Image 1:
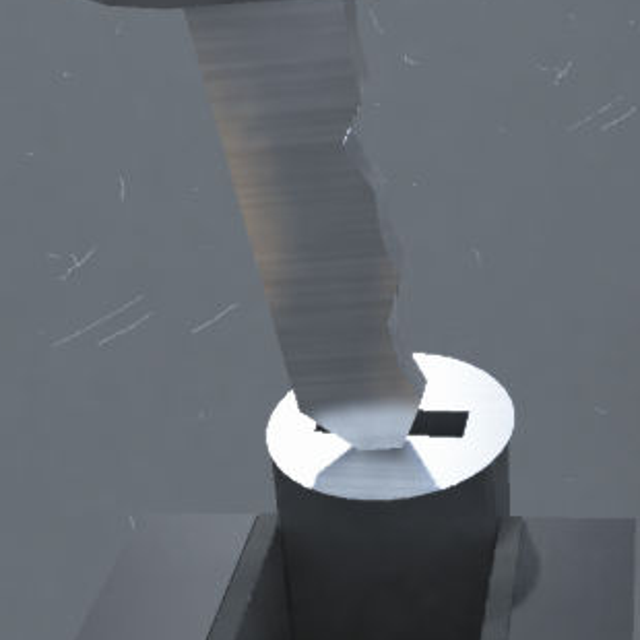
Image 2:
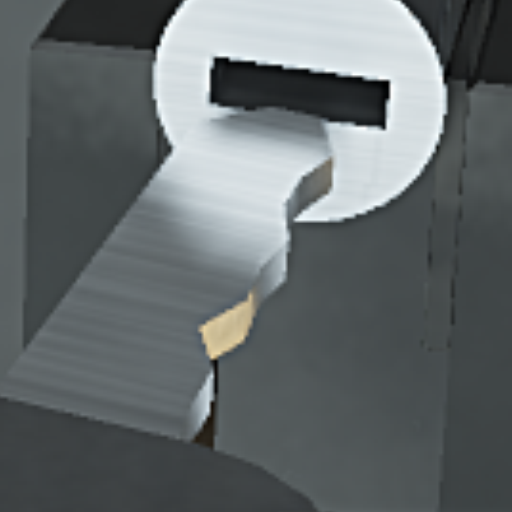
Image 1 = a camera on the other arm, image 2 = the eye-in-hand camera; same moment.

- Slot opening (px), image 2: (299, 92)
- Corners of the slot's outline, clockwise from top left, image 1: (323, 406), (470, 411), (463, 439), (312, 433)
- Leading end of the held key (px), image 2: (293, 130)
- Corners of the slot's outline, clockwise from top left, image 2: (212, 55), (391, 80), (385, 129), (208, 104)
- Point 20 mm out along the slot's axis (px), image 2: (220, 309)
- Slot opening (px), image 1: (392, 422)
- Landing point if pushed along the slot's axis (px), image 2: (294, 127)
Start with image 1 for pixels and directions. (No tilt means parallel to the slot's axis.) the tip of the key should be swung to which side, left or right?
left
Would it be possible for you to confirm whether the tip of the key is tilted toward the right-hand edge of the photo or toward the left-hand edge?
It is tilted toward the right-hand edge.
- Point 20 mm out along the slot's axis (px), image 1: (372, 112)
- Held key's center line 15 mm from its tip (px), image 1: (326, 211)
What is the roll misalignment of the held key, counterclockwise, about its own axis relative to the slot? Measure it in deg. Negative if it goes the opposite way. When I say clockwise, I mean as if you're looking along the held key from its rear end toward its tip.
-0.5
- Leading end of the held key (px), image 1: (384, 437)
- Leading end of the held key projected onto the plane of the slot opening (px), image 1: (384, 442)
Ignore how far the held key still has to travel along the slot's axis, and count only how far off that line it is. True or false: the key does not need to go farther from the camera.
False
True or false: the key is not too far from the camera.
True
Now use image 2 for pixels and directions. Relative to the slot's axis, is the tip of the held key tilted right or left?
Right
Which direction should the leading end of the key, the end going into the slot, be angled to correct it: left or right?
left
